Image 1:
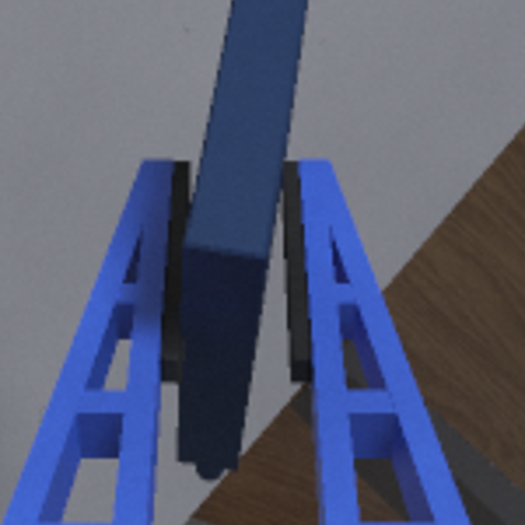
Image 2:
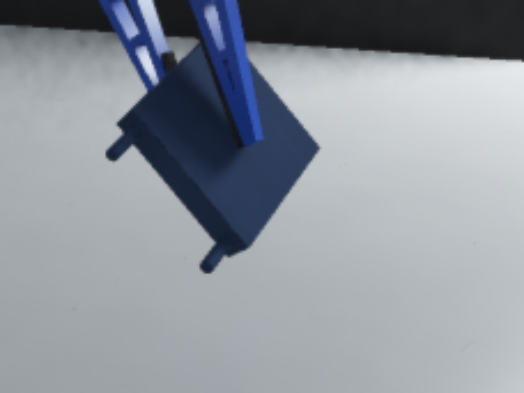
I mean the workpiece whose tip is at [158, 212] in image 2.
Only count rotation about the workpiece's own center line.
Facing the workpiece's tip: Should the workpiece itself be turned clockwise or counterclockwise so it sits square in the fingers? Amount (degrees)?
clockwise, 9°
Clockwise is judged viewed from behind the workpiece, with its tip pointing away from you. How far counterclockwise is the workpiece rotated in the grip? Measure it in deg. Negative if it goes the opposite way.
-9
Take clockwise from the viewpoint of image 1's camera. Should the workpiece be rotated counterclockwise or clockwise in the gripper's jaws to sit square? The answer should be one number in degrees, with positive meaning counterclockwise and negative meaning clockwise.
9
